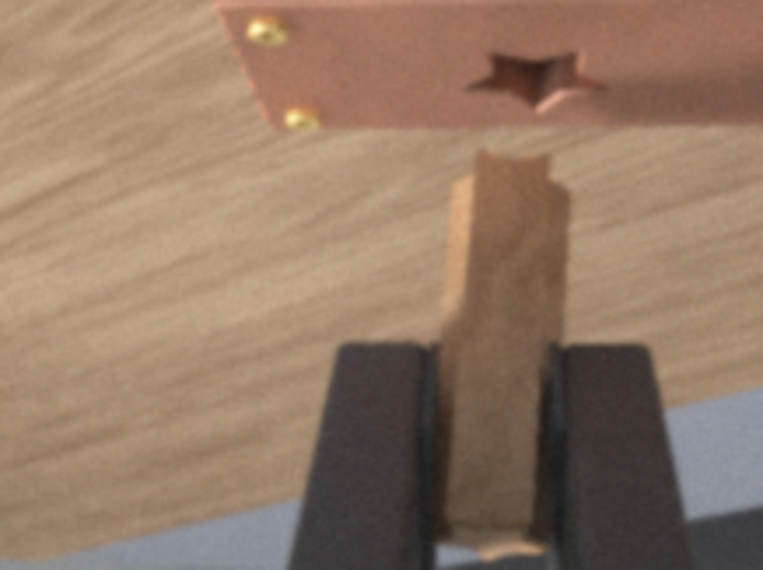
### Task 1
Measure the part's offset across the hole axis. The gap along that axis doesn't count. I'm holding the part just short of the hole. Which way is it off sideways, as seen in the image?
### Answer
Left.

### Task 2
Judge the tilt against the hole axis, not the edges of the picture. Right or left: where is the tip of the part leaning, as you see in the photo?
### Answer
right

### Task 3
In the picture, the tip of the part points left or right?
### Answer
right

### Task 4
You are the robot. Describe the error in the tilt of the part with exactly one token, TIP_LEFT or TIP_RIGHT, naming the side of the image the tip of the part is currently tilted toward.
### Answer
TIP_RIGHT

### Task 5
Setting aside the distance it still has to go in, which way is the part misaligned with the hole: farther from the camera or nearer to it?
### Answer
Farther

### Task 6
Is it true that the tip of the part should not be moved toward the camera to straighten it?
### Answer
No

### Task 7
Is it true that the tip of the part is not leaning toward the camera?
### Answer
Yes
